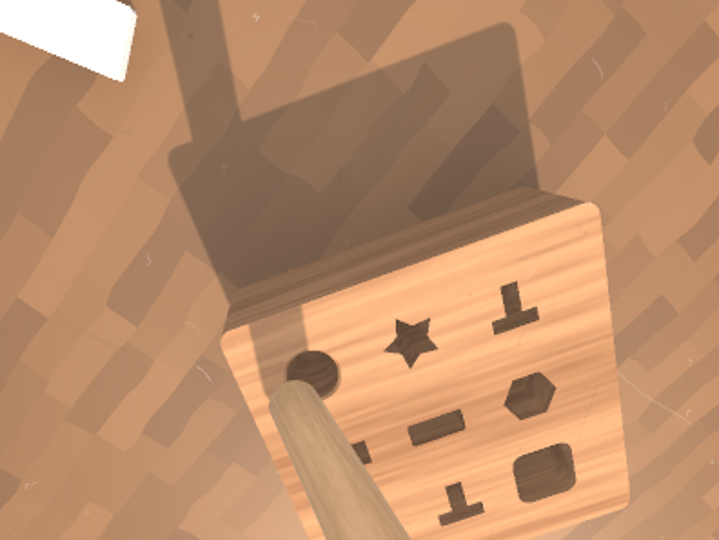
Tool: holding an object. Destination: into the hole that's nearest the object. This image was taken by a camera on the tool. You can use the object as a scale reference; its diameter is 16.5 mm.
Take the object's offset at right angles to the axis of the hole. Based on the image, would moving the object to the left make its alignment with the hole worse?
Yes
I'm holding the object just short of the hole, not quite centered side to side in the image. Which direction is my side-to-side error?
Leftward.
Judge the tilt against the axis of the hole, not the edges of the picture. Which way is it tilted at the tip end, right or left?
left
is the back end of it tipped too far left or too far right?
right
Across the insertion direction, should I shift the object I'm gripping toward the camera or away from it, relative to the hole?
I should shift it toward the camera.
